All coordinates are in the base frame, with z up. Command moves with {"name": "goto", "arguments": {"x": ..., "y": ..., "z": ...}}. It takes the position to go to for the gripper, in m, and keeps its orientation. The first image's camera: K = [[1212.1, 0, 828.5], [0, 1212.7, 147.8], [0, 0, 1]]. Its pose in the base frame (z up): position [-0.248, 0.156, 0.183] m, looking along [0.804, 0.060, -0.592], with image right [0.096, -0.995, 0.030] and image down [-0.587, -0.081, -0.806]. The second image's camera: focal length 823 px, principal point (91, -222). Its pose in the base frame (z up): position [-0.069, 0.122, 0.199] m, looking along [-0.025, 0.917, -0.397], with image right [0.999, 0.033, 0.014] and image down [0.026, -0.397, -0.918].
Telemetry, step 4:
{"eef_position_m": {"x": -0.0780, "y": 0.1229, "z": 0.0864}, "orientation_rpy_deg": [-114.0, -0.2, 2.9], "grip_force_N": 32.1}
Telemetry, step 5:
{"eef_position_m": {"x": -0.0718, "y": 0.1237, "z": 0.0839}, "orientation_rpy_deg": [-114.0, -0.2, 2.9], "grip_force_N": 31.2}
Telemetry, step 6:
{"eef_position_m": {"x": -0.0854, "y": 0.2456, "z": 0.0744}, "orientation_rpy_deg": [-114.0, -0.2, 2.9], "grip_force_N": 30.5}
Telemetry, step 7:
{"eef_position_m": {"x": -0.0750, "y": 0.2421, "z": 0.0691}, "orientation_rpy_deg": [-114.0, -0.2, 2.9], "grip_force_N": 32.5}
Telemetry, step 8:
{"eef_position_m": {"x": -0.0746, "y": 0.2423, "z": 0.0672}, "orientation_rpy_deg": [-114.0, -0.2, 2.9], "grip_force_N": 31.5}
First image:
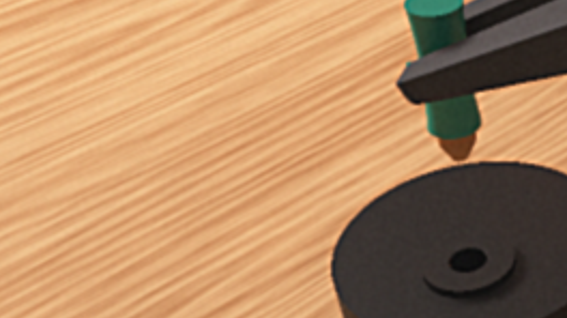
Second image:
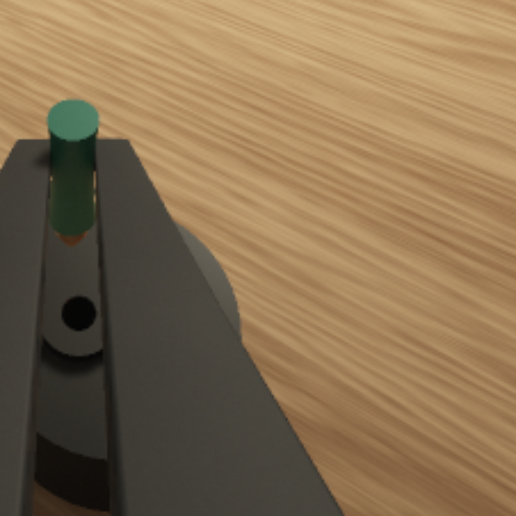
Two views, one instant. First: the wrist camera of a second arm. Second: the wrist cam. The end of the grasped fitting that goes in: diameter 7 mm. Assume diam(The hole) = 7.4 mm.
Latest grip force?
31.5 N
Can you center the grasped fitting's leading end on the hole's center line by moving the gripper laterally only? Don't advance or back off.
{"name": "goto", "arguments": {"x": -0.0730, "y": 0.2454, "z": 0.0672}}
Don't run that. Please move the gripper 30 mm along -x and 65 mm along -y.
{"name": "goto", "arguments": {"x": -0.1046, "y": 0.1773, "z": 0.0672}}
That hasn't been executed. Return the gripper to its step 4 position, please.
{"name": "goto", "arguments": {"x": -0.0780, "y": 0.1229, "z": 0.0864}}
